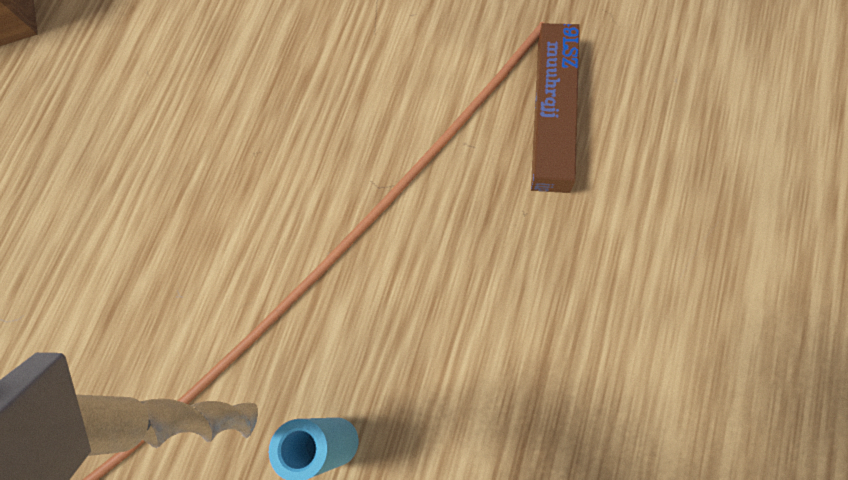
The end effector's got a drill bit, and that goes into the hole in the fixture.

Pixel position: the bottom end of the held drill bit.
[249, 420]
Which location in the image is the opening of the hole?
[297, 449]
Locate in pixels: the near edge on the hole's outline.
[315, 447]
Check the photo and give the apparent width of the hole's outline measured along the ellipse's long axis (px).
39
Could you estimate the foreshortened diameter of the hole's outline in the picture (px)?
35
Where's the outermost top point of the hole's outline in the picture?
[297, 430]
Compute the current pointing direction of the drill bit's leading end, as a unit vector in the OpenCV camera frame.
[0.08, 0.29, 0.95]
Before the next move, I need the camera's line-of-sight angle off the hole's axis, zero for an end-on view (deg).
17
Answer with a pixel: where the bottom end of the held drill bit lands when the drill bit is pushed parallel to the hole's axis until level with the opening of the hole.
[259, 419]
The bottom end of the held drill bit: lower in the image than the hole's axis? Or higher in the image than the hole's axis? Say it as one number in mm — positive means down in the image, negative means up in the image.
-9.6
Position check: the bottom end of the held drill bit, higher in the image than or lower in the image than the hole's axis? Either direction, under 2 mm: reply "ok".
higher
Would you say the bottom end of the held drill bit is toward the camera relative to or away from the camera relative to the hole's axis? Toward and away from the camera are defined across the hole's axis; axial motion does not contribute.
away
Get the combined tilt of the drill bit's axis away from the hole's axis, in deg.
0
